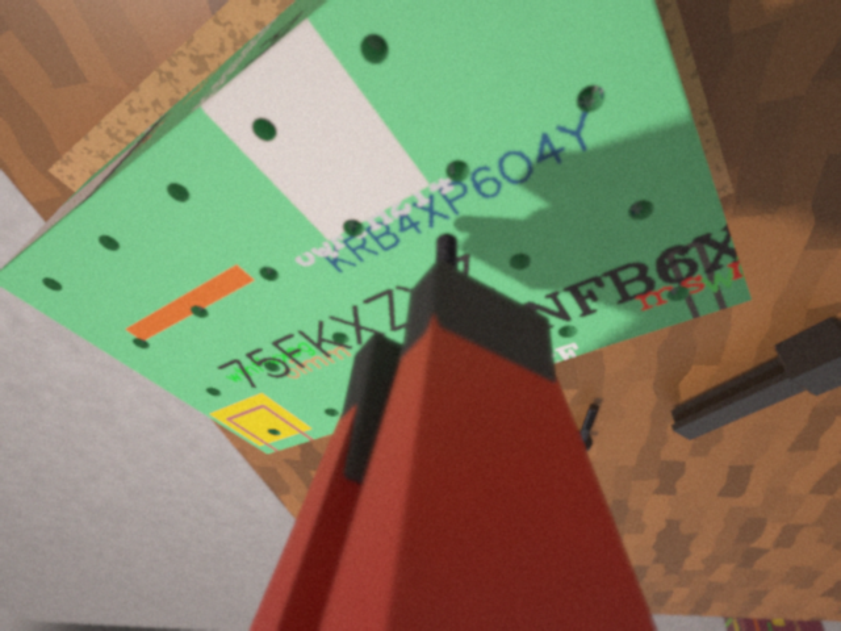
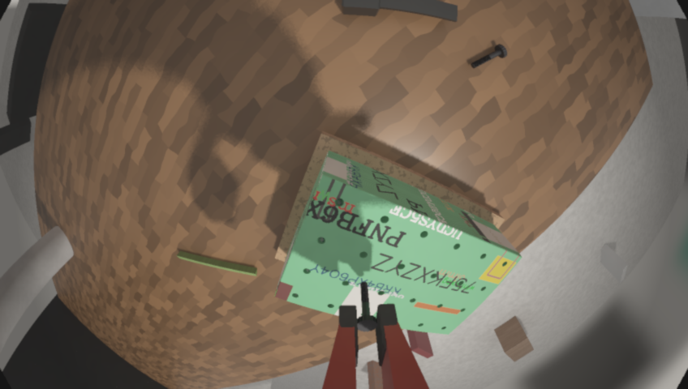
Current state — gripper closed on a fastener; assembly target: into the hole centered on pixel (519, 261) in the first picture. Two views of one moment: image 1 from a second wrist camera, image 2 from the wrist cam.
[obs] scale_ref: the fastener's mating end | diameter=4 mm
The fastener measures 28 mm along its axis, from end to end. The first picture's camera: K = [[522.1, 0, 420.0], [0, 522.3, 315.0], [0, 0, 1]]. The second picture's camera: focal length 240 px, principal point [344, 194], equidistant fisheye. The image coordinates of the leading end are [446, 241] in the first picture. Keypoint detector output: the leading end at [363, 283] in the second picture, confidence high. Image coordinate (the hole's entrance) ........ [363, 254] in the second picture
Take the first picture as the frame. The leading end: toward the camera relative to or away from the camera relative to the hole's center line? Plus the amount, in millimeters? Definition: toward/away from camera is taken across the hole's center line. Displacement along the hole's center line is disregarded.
Toward, 9 mm

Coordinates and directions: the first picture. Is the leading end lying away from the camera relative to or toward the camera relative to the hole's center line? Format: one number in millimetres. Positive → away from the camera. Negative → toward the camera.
-9

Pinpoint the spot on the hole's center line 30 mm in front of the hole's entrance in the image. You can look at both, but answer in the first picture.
[529, 389]

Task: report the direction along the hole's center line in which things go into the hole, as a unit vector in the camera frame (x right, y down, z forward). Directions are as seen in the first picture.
[0.08, -0.72, 0.69]

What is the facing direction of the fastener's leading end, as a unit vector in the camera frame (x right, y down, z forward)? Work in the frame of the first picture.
[0.04, -0.73, 0.68]

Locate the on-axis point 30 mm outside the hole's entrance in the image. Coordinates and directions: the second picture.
[367, 299]

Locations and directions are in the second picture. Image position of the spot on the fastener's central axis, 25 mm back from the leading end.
[366, 320]

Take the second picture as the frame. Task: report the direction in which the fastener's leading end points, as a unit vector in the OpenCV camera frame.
[0.01, -0.38, 0.92]

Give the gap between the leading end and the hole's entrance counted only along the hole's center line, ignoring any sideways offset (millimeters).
5 mm

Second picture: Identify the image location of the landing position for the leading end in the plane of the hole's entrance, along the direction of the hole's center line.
[363, 277]

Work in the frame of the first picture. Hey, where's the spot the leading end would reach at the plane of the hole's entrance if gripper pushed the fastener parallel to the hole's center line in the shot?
[448, 223]

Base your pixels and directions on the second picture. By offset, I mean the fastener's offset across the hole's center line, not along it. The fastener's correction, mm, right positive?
1 mm

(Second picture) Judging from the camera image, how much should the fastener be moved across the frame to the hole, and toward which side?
1 mm toward the right
